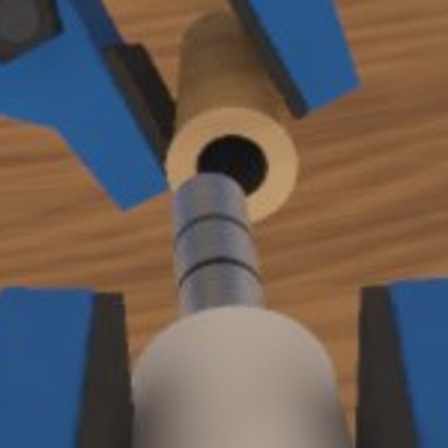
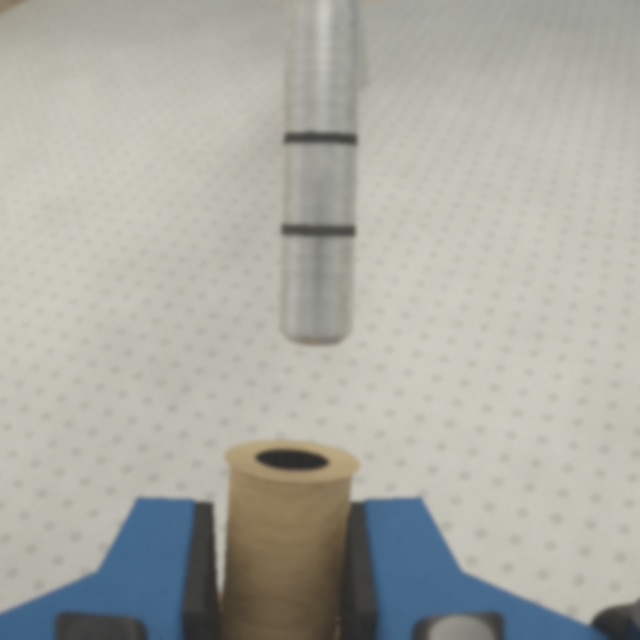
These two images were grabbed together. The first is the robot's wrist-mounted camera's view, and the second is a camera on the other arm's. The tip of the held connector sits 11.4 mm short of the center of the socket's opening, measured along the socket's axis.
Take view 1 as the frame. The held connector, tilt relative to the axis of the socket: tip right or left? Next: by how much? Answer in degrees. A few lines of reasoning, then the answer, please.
Tip at [208, 202]
30 mm back along its center line: [233, 392]
If it were straight, that would be at [209, 392]
The difference has a component of 23.7 px right
At about 15.59 px/mm, that's 23.7 / 15.59 = 1.5 mm
Its rear end leans asin(1.5 / 30) = 3° that way, so its tip points left
So: 3° left

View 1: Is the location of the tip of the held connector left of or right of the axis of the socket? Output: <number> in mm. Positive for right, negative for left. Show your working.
Tip at [208, 202], socket at [231, 167]
Gap along the axis ≈ 11.4 mm
Pushed straight in, it lands at [208, 150]
Its miss has a component of 23.2 px left
Scale that way ≈ 10.81 px/mm
Offset = 23.2 / 10.81 = 2.1 mm
So: -2.1

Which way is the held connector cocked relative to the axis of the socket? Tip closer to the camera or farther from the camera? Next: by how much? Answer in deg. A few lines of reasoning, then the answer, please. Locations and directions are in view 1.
If it were straight, the held connector would be seen about 25° from end-on
It's seen about 25° from end-on
Its rear end leans 25 - 25 = 0°
So: 0°

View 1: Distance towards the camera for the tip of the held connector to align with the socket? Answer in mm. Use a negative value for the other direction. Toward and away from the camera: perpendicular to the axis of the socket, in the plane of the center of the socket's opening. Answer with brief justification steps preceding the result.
View 1: tip at [208, 202], socket at [231, 167]
View 2: tip at [315, 342], socket at [292, 460]
Let g be the gap along the axis, d the offset away from view 1's camera, and s the offset to the right in view 1
s ≈ -2.1 mm
In view 1 it looks 2.9 mm out along the axis: 0.4 g + 0.92 d + 0.02 s = 2.9
In view 2 it looks 10.1 mm out along the axis: 0.95 g + 0.28 d + 0.13 s = 10.1
Solving: g = 11.4 mm, d = -1.8 mm
So: -1.8
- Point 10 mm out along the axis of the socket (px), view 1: [234, 212]
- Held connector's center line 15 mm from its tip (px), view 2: [320, 164]
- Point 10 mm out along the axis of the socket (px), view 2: [300, 352]
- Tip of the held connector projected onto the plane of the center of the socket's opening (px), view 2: [305, 469]
